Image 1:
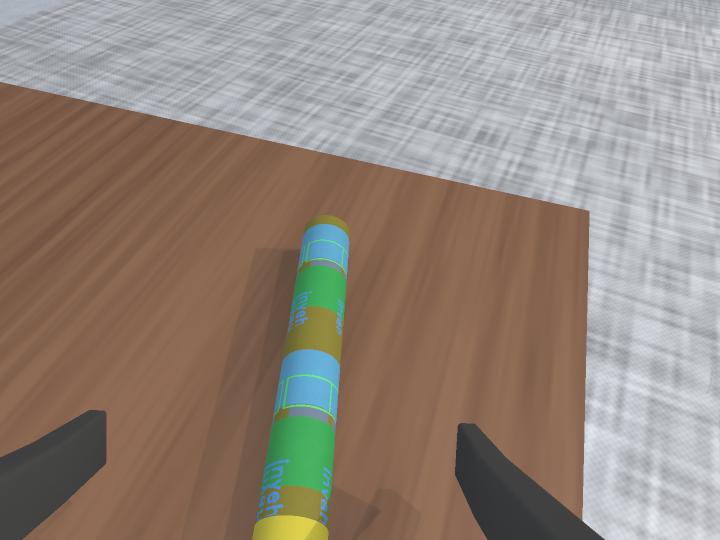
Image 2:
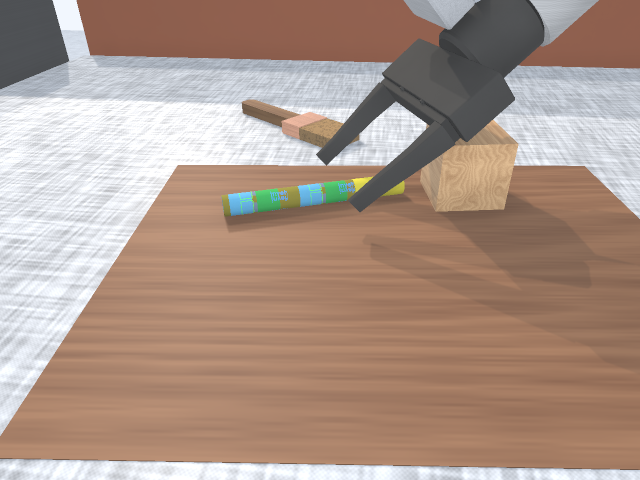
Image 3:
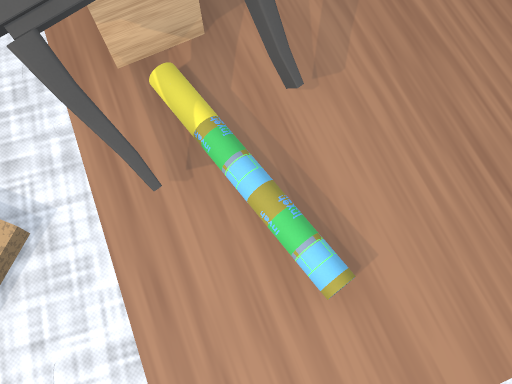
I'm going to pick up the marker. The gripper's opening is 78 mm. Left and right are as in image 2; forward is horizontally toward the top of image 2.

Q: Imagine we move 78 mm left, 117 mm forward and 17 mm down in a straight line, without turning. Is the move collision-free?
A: No
